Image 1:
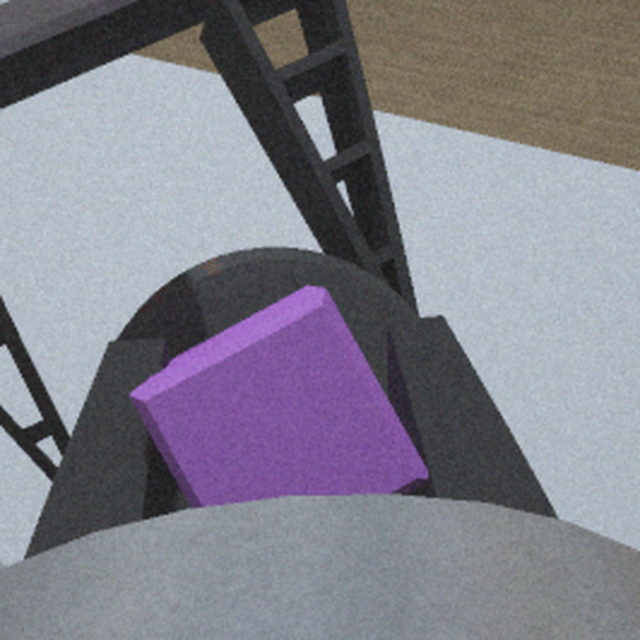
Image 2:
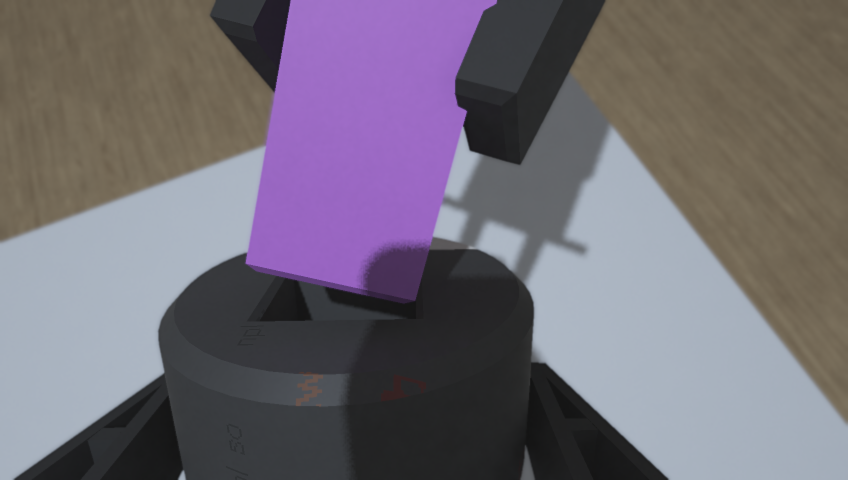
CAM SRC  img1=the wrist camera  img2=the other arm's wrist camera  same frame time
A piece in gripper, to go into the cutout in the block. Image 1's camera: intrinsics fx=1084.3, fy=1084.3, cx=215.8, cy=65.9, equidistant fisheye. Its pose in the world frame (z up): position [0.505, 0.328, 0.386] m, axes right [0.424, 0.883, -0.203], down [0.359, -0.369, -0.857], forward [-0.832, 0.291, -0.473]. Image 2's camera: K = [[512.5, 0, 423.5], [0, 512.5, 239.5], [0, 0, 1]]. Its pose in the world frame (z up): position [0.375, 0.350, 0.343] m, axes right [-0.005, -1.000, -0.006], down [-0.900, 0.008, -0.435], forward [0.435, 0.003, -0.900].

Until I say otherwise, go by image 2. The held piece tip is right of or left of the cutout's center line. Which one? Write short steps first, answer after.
Tip at (339, 263), cutout at (346, 284)
Gap along the axis ≈ 5.6 mm
Pushed straight in, it lands at (341, 300)
Its miss has a component of 5.2 px left
Scale that way ≈ 6.89 px/mm
Offset = 5.2 / 6.89 = 0.8 mm
Final answer: Left
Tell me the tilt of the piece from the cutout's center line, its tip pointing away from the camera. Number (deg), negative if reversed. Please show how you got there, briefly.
If it were straight, the piece would be seen about 69° from end-on
It's seen about 70° from end-on
Its rear end leans 70 - 69 = 1° away from the camera, so its tip points toward the camera
Final answer: -1
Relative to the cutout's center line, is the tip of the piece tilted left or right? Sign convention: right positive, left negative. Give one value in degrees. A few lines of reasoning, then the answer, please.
Tip at (339, 263)
30 mm back along its center line: (389, 38)
If it were straight, that would be at (324, 29)
The difference has a component of 65.4 px right
At about 8.29 px/mm, that's 65.4 / 8.29 = 7.9 mm
Its rear end leans asin(7.9 / 30) = 15° that way, so its tip points left
Final answer: -15
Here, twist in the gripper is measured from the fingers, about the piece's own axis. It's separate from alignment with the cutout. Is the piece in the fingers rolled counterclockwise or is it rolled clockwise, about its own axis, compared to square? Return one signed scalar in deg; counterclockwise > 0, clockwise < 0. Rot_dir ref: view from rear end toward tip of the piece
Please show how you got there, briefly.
Across its tip, its midline runs from (274, 248) to (403, 277)
Square in the fingers, that would run from (285, 242) to (397, 286)
So it's rolled about 24° counterclockwise
Final answer: 24
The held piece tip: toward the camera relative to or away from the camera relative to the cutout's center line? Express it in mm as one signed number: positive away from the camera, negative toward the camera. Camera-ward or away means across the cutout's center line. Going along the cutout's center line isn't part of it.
-5.4
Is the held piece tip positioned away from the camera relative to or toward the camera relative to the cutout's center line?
Toward
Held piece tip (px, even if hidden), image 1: (278, 383)
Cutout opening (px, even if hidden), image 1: (287, 419)
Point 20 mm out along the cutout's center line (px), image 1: (323, 413)
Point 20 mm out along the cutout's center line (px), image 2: (337, 152)
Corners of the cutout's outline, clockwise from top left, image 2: (292, 260), (415, 258), (415, 315), (256, 318)
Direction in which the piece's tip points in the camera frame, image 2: [-0.25, 0.93, 0.26]
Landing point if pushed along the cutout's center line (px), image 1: (269, 386)
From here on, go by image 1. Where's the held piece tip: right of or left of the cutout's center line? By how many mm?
2.6 mm left
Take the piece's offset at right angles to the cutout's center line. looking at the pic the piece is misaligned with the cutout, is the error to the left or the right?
to the left
